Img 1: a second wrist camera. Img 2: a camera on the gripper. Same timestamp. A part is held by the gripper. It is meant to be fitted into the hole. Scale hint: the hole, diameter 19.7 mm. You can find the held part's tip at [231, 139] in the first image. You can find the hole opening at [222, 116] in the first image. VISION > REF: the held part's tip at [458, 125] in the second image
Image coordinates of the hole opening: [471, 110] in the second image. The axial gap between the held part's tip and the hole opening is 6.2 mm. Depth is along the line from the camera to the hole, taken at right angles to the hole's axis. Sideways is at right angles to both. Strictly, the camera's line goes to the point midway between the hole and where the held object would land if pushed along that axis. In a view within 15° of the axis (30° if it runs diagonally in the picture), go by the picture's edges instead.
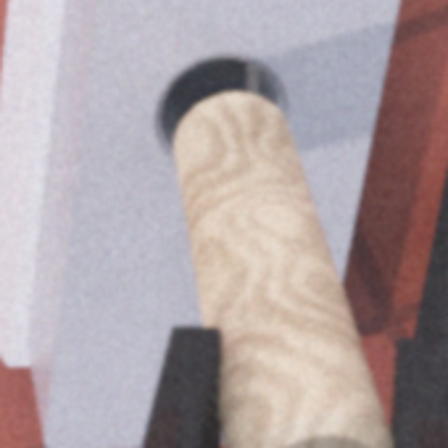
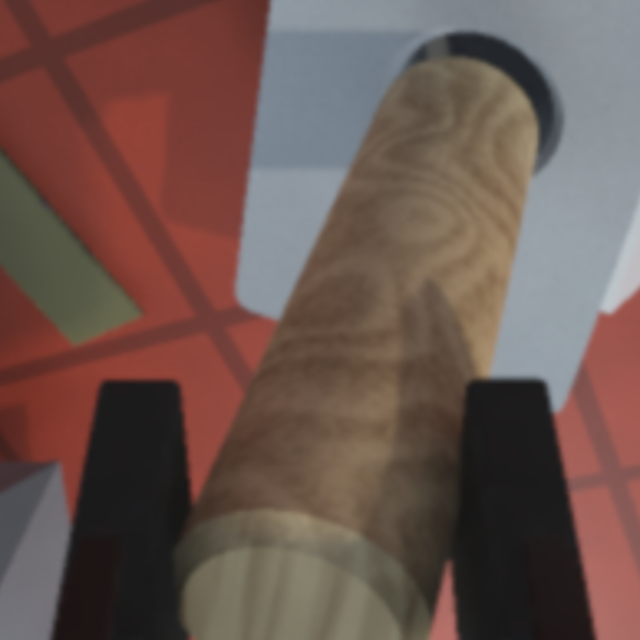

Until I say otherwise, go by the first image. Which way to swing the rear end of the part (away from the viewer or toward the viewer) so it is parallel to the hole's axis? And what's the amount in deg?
0 deg
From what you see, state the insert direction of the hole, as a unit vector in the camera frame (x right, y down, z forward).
[-0.31, -0.40, 0.87]
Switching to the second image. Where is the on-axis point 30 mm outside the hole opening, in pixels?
[398, 245]
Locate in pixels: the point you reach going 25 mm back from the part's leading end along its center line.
[422, 234]
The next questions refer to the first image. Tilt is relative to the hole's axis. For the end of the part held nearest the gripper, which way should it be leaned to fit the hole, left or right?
right
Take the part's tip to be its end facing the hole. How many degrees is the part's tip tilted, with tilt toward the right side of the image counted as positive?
7°
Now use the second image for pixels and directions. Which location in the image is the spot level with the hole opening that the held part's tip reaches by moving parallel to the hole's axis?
[471, 101]
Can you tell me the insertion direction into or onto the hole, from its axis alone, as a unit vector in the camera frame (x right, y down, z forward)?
[0.35, -0.64, 0.69]
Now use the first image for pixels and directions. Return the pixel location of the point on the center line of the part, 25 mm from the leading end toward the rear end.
[253, 226]
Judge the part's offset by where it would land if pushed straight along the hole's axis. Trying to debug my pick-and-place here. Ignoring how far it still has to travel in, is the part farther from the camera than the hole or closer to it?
Farther
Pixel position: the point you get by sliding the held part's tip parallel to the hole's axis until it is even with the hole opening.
[222, 123]
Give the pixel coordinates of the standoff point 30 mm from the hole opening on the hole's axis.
[270, 204]
